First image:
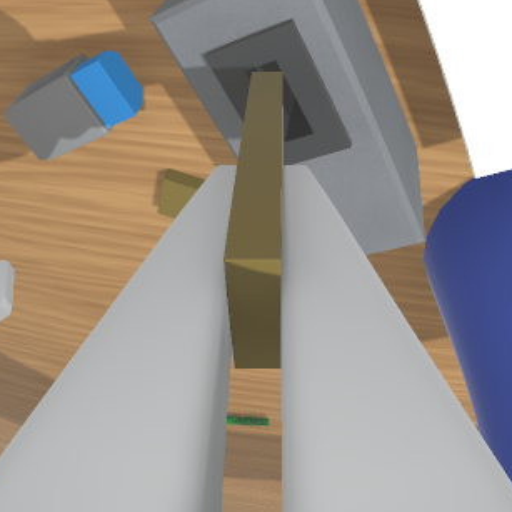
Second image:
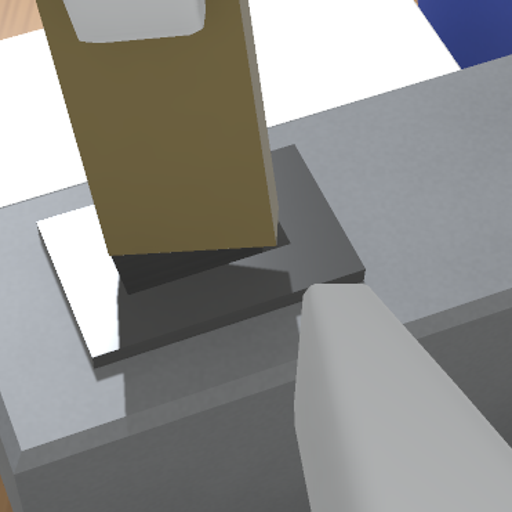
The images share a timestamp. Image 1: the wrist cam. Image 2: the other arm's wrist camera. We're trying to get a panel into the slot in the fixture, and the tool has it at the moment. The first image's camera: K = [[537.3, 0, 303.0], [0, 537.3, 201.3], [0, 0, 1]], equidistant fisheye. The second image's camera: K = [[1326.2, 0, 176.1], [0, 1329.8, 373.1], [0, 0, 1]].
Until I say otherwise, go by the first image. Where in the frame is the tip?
[267, 113]

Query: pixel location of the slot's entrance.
[280, 103]

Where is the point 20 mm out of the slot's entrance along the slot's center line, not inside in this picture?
[265, 159]

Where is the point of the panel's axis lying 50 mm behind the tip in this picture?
[257, 270]

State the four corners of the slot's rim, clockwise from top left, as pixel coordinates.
[244, 71], [275, 59], [314, 133], [284, 142]

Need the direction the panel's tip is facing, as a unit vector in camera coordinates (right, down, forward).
[-0.03, -0.55, 0.83]

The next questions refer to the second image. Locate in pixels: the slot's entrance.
[198, 245]

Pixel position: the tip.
[194, 232]

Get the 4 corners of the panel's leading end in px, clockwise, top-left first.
[115, 218], [278, 207], [276, 247], [109, 257]

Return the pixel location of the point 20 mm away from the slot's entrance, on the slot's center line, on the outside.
[197, 124]

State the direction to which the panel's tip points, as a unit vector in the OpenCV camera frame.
[0.17, 0.64, 0.75]

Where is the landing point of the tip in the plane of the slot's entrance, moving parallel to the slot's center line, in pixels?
[194, 258]

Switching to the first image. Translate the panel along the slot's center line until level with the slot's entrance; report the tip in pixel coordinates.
[271, 101]

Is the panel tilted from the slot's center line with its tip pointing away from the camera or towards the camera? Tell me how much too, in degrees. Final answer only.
away, 11°

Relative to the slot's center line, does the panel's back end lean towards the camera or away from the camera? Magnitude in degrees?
towards, 11°

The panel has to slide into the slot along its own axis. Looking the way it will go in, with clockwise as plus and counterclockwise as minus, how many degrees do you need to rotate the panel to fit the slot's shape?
-25°

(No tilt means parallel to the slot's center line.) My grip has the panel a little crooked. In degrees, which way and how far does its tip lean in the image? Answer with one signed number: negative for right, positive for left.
5°

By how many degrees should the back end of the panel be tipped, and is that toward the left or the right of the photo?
5°, toward the left.

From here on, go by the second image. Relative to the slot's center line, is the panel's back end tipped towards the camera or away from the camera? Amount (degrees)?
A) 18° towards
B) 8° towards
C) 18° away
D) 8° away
D

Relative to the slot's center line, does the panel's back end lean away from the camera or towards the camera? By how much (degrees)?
away, 8°
